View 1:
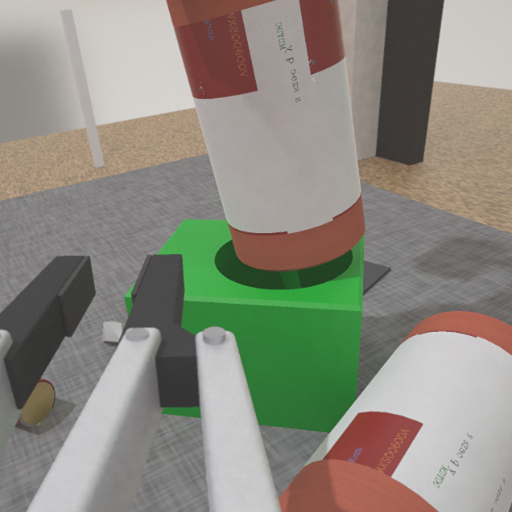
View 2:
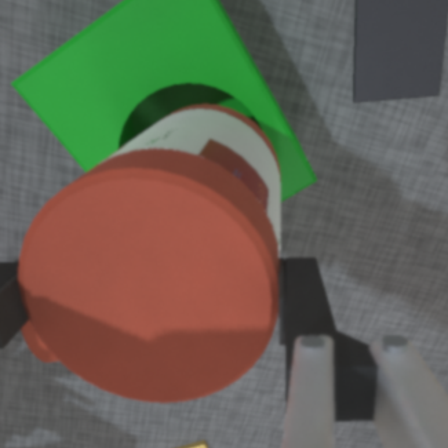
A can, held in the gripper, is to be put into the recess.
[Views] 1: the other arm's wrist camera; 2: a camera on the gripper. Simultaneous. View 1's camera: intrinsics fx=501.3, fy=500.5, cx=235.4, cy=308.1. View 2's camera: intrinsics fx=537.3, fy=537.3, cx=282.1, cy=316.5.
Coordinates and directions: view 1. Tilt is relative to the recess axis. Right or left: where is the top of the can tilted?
left

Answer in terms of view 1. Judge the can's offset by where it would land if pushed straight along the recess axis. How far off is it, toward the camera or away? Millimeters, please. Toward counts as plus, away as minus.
-2 mm

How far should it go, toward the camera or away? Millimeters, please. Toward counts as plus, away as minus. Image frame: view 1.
+2 mm

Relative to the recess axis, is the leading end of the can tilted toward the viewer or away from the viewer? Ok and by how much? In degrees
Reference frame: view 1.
1° away
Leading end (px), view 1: (299, 240)
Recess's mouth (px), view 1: (282, 255)
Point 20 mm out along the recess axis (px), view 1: (281, 218)
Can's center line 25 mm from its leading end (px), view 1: (290, 194)
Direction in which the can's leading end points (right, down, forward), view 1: [0.24, 0.82, 0.52]
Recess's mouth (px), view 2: (195, 162)
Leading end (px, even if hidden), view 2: (210, 178)
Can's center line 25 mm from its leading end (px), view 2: (204, 192)
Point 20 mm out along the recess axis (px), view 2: (194, 177)
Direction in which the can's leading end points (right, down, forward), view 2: [0.00, -0.46, 0.89]
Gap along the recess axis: 7 mm
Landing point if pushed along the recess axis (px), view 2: (210, 173)
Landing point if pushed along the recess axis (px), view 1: (299, 252)

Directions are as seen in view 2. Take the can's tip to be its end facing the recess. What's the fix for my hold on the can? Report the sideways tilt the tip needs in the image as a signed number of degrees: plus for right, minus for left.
-7°

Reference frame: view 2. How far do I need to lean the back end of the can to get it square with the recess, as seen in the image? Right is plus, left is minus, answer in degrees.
7°
